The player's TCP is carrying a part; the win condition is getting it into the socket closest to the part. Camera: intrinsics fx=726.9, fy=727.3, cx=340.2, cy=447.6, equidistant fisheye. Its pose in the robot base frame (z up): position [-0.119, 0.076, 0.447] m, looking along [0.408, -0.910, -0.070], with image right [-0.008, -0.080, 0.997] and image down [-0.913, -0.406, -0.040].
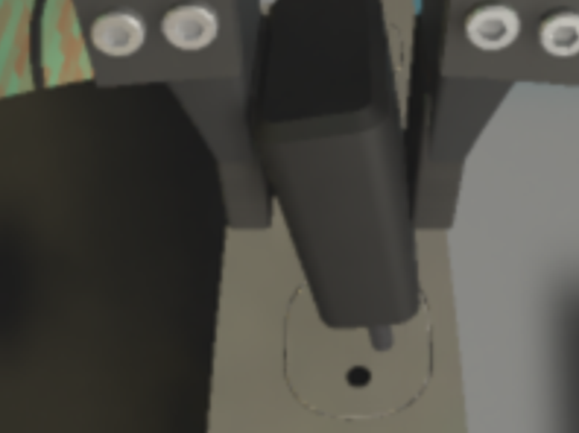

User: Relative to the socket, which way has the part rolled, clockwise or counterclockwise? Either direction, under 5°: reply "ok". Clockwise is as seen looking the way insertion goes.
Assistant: ok

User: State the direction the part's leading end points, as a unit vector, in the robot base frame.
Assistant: [0.00, -1.00, 0.10]

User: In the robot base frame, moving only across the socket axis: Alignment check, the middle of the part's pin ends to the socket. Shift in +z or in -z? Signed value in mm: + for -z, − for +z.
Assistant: 5

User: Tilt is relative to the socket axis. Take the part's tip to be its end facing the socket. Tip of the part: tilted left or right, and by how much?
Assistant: Right by 5.5°

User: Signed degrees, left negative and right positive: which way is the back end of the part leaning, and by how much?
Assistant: -5.5°

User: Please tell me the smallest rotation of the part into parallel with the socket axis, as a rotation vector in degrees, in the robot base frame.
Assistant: [6, 0, 0]

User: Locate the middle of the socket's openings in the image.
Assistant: [357, 336]

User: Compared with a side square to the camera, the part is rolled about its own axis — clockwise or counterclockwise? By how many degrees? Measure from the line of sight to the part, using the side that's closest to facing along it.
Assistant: Clockwise, 8.6°

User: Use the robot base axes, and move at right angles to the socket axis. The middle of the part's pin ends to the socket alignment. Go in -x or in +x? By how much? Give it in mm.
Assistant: -x, 1 mm

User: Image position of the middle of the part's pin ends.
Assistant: [381, 302]

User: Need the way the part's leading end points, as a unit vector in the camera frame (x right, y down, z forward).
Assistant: [0.18, 0.40, 0.90]

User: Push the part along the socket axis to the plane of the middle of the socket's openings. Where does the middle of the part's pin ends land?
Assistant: [382, 330]

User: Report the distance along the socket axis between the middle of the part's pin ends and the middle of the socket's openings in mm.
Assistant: 10 mm
